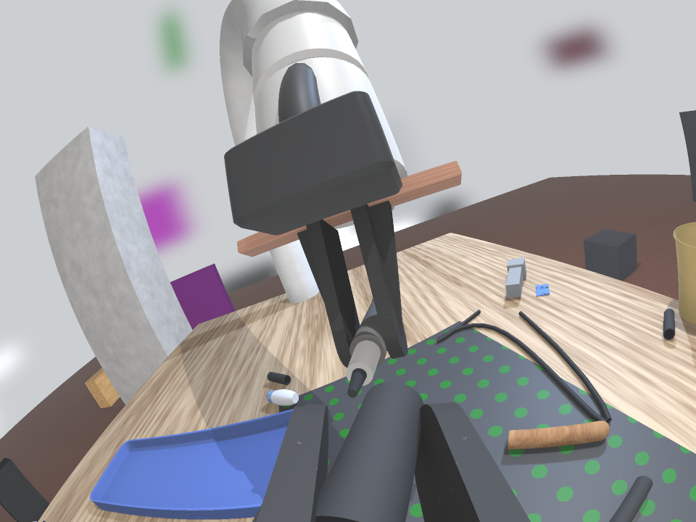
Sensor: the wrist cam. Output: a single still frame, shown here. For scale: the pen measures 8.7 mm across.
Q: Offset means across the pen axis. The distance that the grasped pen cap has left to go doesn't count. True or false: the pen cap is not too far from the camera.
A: True
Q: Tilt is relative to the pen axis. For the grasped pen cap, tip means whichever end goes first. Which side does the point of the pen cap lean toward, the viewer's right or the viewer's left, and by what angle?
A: The viewer's right, 4°
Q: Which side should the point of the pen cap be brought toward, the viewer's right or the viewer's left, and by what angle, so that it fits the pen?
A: The viewer's left, 4°
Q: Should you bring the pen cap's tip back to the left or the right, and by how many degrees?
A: The left, 4°
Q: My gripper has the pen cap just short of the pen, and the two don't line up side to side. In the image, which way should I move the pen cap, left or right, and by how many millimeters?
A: Left, 9.6 mm
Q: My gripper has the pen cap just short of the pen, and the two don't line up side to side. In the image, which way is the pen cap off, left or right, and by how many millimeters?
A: Right, 9.6 mm
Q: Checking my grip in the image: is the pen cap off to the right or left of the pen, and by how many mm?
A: Right, 9.6 mm
